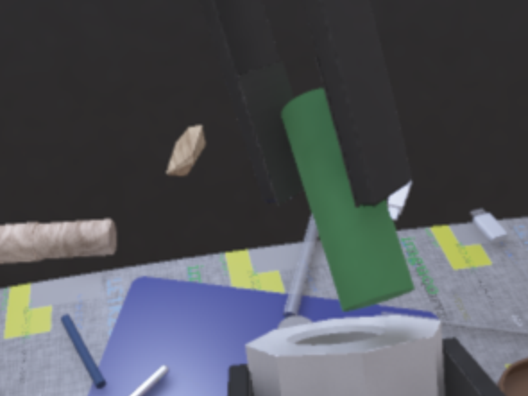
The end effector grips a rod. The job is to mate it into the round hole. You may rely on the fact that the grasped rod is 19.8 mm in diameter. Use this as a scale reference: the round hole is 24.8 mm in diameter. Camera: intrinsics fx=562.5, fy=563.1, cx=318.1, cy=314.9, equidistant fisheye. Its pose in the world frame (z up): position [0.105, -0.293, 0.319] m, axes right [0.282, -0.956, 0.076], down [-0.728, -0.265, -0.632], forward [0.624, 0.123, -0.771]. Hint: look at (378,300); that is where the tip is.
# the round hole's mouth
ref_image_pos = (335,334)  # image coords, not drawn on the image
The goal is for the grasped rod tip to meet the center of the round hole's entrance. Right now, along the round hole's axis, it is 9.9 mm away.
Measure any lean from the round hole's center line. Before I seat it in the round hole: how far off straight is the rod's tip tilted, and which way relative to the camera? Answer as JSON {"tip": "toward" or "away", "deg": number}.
{"tip": "toward", "deg": 13}
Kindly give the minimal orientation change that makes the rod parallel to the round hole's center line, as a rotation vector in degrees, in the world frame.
[12, -10, -5]
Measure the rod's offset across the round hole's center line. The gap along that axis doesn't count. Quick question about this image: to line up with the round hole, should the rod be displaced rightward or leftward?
It should be displaced leftward.
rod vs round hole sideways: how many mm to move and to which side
12.4 mm, left
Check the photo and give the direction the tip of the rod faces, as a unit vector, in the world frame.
[-0.67, -0.54, -0.51]
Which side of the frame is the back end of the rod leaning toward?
Left
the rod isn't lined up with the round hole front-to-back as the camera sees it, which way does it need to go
back, away from the camera
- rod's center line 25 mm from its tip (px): (350,210)
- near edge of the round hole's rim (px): (334,342)
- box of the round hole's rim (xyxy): [292, 326, 379, 343]
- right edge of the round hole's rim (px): (379,330)
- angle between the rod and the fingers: 34°
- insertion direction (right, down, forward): [0.11, 0.98, 0.14]
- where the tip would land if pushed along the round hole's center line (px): (382,337)
